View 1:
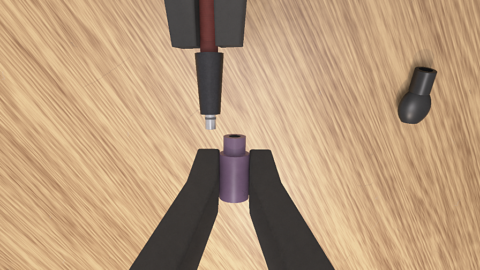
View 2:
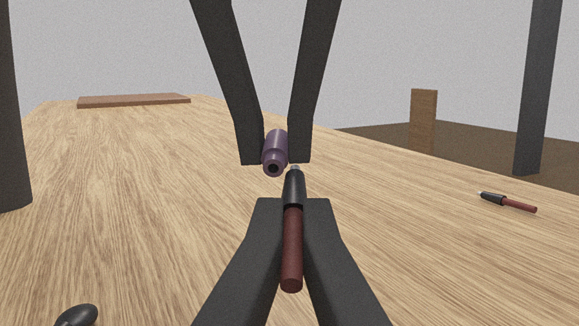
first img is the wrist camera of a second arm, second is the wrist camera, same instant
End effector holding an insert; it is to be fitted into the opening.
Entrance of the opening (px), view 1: (234, 136)
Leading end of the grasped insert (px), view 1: (210, 128)
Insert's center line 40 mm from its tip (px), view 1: (208, 14)
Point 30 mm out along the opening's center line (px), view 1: (235, 52)
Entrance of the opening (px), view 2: (273, 168)
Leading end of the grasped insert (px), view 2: (295, 168)
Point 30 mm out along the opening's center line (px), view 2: (265, 215)
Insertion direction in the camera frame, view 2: [0.06, -0.51, 0.86]
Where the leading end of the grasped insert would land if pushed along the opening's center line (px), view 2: (295, 164)
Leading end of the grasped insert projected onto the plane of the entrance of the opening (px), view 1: (210, 136)

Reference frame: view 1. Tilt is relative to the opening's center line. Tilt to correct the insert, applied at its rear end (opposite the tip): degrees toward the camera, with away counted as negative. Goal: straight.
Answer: 3°

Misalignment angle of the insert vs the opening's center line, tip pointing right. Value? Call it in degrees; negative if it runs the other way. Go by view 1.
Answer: 1
